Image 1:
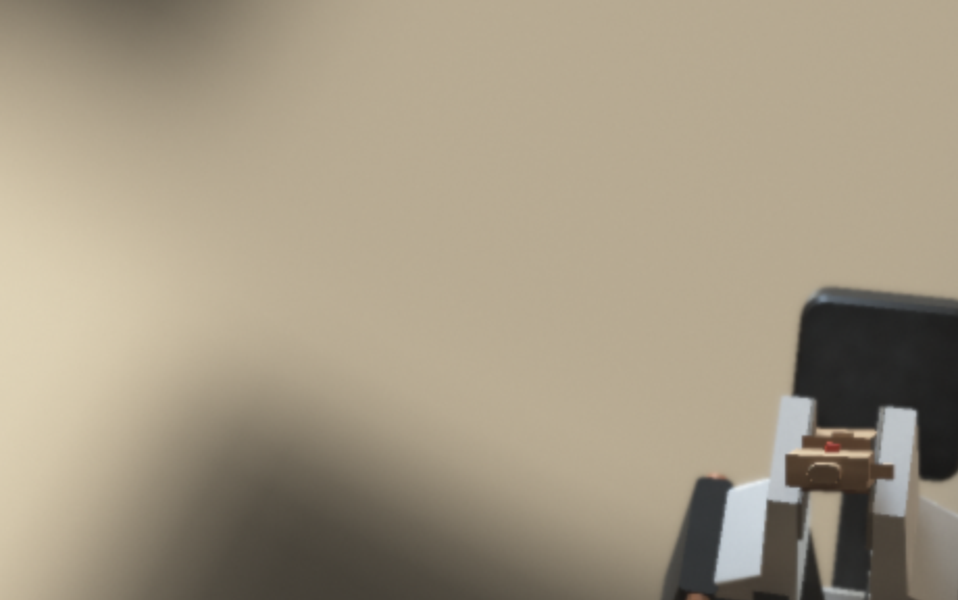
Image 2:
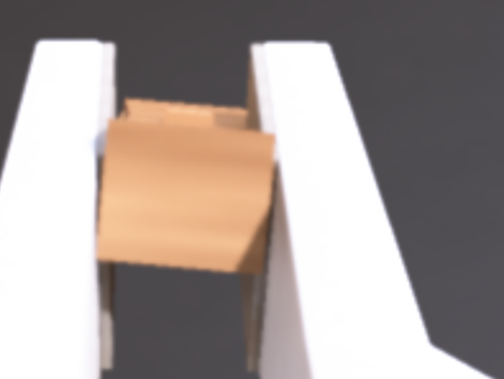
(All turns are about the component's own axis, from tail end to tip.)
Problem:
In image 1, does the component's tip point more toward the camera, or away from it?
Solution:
toward
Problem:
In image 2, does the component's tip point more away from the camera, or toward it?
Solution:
away
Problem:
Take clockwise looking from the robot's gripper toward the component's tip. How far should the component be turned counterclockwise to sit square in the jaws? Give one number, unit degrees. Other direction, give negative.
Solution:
5
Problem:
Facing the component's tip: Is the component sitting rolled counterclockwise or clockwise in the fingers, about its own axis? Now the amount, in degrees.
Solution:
counterclockwise, 5 degrees
